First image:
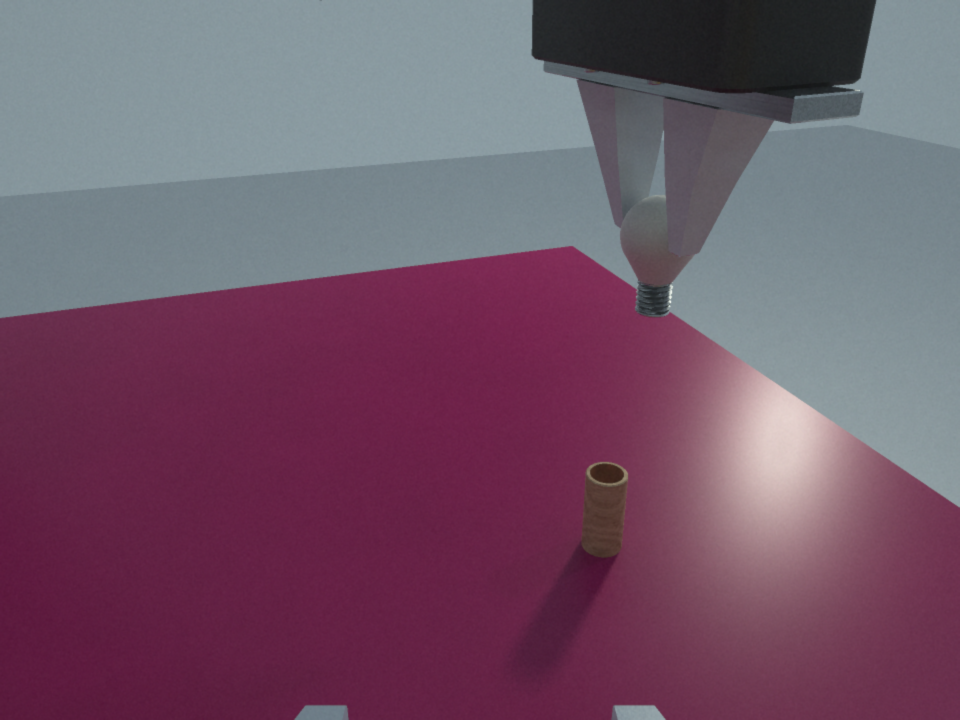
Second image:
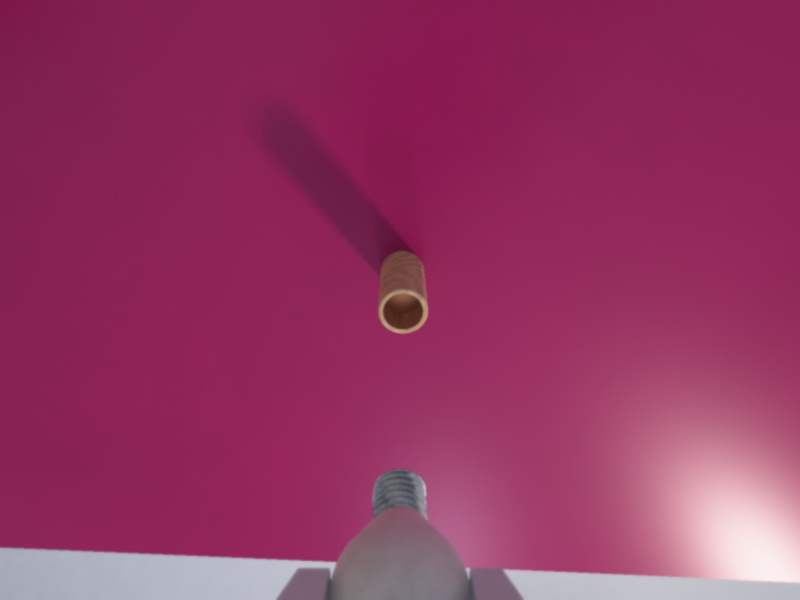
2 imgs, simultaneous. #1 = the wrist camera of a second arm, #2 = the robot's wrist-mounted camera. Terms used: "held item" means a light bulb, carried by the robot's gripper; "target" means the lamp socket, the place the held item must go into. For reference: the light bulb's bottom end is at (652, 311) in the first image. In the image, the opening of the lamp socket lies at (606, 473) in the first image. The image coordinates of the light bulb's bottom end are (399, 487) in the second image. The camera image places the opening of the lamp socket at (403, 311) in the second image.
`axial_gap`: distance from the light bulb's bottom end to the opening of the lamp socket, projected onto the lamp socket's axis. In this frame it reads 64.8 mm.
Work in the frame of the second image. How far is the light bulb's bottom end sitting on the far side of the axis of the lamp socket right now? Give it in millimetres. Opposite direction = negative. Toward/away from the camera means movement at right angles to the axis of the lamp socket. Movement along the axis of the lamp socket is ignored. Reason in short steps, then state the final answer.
The second image: leading end at (399, 487), lamp socket at (403, 311)
The first image: leading end at (652, 311), lamp socket at (606, 473)
Let g be the gap along the axis, d the offset away from the second image's camera, and s the offset to the right in the second image
s ≈ -1.4 mm
In the second image it looks 39.8 mm out along the axis: 0.44 g + 0.9 d + 0.01 s = 39.8
In the first image it looks 56.5 mm out along the axis: 0.82 g + 0.32 d + 0.47 s = 56.5
Solving: g = 64.8 mm, d = 12.6 mm
Final answer: 12.6
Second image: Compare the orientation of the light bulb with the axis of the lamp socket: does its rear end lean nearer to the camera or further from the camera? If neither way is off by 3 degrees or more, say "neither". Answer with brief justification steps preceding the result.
If it were straight, the light bulb would be seen about 43° from end-on
It's seen about 43° from end-on
Its rear end leans 43 - 43 = 0°
Final answer: neither
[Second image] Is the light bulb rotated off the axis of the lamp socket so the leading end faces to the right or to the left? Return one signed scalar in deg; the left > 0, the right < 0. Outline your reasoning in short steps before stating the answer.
Leading end at (399, 487)
20 mm back along its center line: (399, 560)
If it were straight, that would be at (399, 560)
The difference has a component of 0.3 px to the right
At about 5.11 px/mm, that's 0.3 / 5.11 = 0.1 mm
Its rear end leans asin(0.1 / 20) = 0° that way
Final answer: 0
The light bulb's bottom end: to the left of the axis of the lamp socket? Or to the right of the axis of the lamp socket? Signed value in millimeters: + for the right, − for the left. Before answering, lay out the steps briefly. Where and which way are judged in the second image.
Leading end at (399, 487), lamp socket at (403, 311)
Gap along the axis ≈ 64.8 mm
Pushed straight in, it lands at (399, 345)
Its miss has a component of 4.3 px to the left
Scale that way ≈ 3.1 px/mm
Offset = 4.3 / 3.1 = 1.4 mm
Final answer: -1.4
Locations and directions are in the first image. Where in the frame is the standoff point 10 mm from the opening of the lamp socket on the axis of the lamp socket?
(608, 451)
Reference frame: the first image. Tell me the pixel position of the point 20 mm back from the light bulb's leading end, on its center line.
(657, 255)
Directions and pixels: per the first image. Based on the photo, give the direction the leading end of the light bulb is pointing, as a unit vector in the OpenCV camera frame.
[0.01, 0.90, 0.45]
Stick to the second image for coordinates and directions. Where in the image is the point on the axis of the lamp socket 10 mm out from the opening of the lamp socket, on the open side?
(403, 326)
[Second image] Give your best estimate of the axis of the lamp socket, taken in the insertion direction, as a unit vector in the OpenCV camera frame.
[0.00, -0.42, 0.91]
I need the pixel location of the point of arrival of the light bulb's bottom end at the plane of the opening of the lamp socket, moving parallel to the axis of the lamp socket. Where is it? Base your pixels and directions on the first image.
(636, 467)
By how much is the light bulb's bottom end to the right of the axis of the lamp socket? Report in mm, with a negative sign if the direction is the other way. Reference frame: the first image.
10.9
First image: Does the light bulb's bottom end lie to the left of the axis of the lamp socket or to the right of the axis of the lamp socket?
right
